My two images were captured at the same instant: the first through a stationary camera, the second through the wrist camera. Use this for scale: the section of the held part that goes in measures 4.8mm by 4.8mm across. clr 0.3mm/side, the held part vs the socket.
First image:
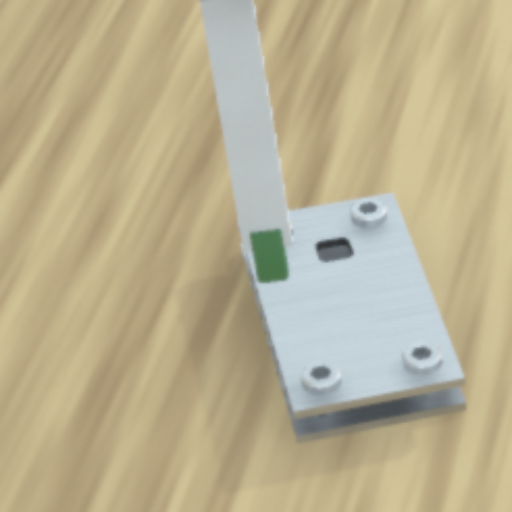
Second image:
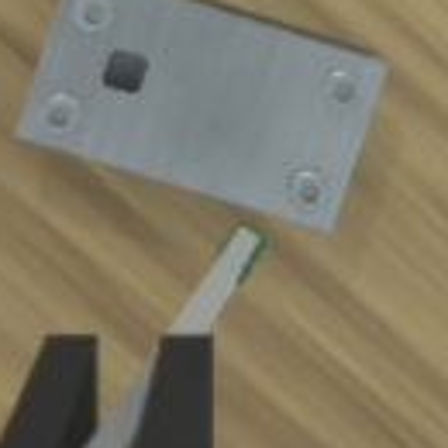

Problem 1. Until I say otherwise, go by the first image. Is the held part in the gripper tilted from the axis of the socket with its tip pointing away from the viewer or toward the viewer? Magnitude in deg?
15° toward

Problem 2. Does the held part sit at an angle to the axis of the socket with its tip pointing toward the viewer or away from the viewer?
Toward

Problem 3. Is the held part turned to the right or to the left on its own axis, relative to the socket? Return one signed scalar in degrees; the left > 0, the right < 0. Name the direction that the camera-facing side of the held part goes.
9

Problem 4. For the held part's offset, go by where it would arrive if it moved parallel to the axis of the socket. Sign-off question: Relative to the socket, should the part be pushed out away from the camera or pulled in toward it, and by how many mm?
Out away from the camera, 24.8 mm

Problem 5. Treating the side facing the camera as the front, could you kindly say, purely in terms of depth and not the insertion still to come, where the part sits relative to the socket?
In front of it

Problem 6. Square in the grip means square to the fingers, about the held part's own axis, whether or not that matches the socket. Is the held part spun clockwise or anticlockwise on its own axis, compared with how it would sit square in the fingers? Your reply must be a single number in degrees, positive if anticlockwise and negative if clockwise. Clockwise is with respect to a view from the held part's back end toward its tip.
-28

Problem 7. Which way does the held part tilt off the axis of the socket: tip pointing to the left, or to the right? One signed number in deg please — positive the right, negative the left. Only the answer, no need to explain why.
2

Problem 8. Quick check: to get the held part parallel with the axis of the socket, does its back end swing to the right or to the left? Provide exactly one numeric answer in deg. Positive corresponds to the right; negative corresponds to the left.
2

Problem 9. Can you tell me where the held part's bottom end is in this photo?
(273,275)

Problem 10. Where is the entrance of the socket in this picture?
(334,249)

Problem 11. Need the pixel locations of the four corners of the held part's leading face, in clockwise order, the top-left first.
(257,271), (288,267), (289,280), (257,284)

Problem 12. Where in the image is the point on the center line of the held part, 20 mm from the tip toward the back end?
(252,154)

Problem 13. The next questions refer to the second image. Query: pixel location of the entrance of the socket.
(125,71)

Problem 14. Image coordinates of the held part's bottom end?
(247,241)

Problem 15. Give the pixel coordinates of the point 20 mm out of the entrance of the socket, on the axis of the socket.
(115,115)

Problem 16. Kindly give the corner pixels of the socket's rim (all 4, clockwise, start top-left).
(113,48), (148,59), (136,94), (101,83)

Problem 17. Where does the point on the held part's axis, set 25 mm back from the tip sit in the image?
(201,311)

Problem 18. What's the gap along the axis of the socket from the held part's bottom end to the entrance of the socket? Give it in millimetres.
15.6 mm

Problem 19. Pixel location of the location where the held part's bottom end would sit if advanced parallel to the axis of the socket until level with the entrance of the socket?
(244,198)

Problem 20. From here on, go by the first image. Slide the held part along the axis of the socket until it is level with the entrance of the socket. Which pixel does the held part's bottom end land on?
(283,352)
